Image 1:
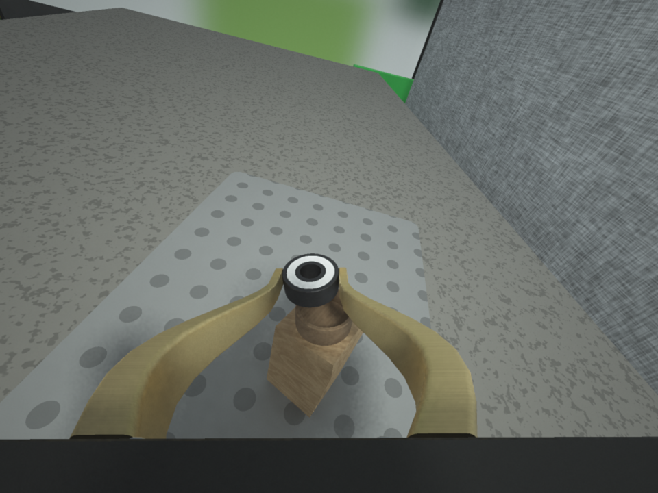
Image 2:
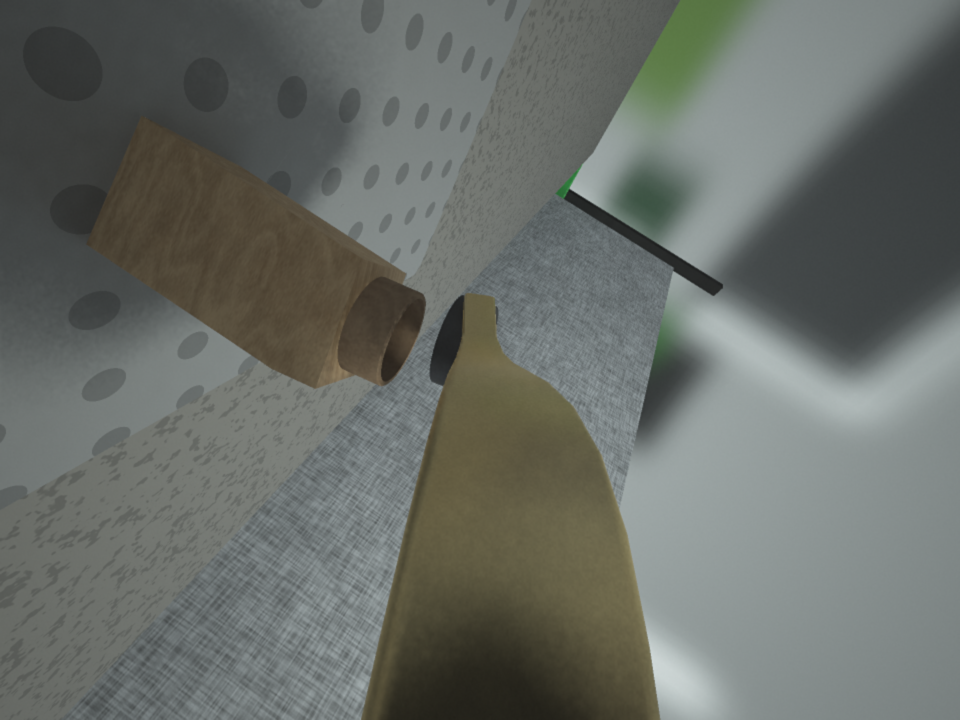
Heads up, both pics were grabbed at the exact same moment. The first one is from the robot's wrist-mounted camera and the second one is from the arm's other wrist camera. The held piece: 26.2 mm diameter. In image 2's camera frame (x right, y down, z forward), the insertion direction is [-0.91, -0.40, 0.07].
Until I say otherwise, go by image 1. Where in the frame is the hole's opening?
(325, 305)
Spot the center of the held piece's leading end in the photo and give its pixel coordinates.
(311, 286)
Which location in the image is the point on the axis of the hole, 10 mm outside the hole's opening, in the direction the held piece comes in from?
(326, 292)
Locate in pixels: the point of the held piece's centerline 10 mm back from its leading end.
(310, 271)
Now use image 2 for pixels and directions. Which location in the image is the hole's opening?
(403, 340)
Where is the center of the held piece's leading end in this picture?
(449, 339)
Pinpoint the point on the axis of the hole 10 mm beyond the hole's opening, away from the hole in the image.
(433, 353)
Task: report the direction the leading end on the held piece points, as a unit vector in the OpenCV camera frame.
[-0.93, -0.34, 0.15]
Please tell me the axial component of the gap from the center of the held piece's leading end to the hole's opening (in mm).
13.2 mm
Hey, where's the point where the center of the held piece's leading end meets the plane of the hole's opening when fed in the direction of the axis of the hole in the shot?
(407, 321)
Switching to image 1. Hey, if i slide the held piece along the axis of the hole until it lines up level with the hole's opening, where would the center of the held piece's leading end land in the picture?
(310, 304)
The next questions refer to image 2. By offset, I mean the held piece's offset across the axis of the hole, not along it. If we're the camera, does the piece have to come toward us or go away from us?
away from us
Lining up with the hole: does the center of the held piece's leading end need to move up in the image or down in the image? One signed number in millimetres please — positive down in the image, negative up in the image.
5.7
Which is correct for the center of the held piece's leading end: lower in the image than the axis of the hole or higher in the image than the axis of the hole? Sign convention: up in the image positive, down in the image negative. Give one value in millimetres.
5.7
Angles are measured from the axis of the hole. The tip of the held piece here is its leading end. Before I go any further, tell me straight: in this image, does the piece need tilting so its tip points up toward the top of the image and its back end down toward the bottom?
Yes
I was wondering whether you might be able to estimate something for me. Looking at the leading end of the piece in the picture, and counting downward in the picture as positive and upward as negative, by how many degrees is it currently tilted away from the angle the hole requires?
+4°
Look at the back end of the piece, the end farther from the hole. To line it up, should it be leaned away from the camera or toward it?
Away
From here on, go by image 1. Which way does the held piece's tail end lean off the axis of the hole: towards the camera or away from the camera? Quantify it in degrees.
towards, 1 degree
